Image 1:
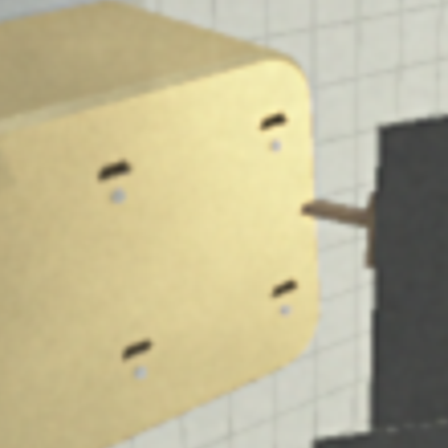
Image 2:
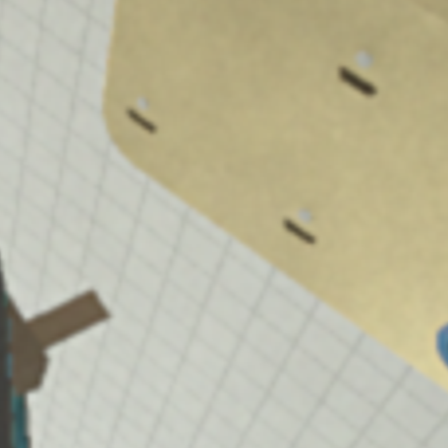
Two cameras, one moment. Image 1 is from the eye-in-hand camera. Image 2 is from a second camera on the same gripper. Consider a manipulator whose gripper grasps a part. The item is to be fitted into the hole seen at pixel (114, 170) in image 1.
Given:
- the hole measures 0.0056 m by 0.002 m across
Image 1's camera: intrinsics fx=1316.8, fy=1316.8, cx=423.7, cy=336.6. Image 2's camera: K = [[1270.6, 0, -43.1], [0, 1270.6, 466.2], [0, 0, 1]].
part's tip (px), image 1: (309,205)
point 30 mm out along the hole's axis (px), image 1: (247,230)
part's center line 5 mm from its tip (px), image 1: (341,212)
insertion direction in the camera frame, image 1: [-0.71, -0.33, 0.62]
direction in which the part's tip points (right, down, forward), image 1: [-0.88, -0.22, 0.43]
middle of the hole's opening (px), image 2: (298,232)
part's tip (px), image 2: (101,304)
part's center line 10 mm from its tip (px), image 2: (38,335)
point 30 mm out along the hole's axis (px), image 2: (159,364)
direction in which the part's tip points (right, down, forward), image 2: [0.87, -0.45, 0.22]
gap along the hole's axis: 28.4 mm
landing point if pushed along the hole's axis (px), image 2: (234,184)
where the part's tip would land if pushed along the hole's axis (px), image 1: (182,153)
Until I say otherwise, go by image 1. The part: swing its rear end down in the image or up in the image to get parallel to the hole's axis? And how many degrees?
9° down
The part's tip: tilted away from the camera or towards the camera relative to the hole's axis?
towards
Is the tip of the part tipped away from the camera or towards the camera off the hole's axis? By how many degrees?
13° towards
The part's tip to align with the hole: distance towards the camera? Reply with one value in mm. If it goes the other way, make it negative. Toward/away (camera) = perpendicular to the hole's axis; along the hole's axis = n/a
9.8
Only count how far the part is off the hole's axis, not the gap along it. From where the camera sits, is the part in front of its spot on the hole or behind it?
behind
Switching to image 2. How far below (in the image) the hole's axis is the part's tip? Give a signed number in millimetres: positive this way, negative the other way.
-11.1
